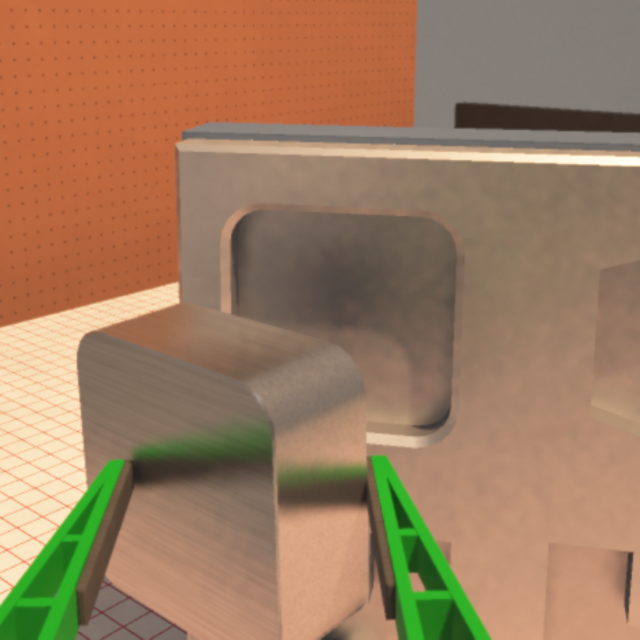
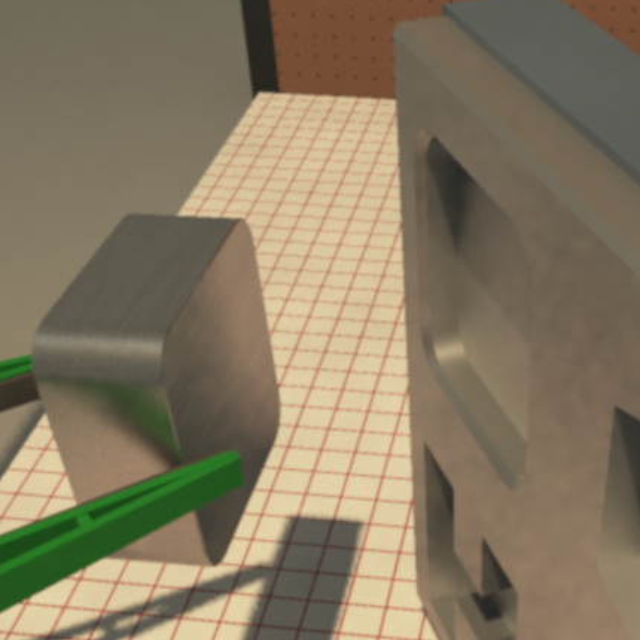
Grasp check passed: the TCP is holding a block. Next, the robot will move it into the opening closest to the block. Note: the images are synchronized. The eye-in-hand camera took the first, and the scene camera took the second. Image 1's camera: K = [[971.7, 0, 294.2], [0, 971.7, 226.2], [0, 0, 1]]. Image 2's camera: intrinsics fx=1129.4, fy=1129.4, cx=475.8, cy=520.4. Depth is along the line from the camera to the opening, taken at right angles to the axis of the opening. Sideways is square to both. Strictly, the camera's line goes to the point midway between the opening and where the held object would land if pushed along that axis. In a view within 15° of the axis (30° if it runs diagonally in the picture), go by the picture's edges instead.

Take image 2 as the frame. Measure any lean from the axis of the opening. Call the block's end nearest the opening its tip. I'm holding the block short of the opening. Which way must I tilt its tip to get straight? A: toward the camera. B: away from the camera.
B
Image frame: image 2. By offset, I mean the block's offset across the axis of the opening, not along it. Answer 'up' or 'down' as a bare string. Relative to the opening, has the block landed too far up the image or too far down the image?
down
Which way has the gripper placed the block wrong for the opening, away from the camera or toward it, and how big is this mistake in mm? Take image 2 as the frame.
Away from the camera, 11.9 mm.
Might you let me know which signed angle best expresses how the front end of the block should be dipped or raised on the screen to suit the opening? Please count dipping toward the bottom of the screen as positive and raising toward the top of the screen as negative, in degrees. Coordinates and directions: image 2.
-15.0°
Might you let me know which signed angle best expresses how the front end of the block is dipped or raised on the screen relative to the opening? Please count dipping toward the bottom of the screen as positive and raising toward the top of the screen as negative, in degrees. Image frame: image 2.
+15.0°
